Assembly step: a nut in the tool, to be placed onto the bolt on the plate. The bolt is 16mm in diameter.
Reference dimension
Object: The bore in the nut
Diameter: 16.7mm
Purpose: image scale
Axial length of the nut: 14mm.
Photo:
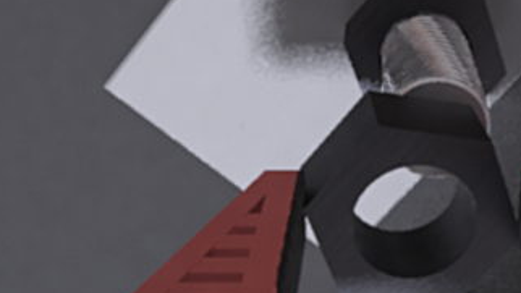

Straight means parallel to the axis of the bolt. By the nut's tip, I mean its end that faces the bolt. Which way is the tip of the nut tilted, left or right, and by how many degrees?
Left, 6 degrees

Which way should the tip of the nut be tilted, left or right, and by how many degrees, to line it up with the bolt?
Right, 6 degrees

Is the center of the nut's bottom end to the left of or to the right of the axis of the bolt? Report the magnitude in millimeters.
Left, 5.8 mm

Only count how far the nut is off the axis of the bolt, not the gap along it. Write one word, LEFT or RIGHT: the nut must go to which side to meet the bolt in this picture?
RIGHT

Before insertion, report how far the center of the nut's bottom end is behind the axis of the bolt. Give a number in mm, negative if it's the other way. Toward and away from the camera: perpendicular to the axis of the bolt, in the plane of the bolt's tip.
+6.4

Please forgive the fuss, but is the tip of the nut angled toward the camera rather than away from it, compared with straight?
Yes

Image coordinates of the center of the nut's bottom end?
(401, 179)

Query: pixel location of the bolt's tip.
(436, 129)

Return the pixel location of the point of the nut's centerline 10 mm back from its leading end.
(411, 211)

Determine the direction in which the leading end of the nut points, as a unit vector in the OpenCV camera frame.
[-0.11, -0.43, 0.89]

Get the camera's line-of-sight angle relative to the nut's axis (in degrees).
26°

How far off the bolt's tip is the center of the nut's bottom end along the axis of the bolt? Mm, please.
1.8 mm

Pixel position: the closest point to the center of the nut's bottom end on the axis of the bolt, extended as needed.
(437, 134)

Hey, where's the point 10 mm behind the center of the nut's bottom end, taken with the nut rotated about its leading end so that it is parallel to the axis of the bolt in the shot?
(402, 210)

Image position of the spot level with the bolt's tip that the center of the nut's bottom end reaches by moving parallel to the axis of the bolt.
(400, 174)
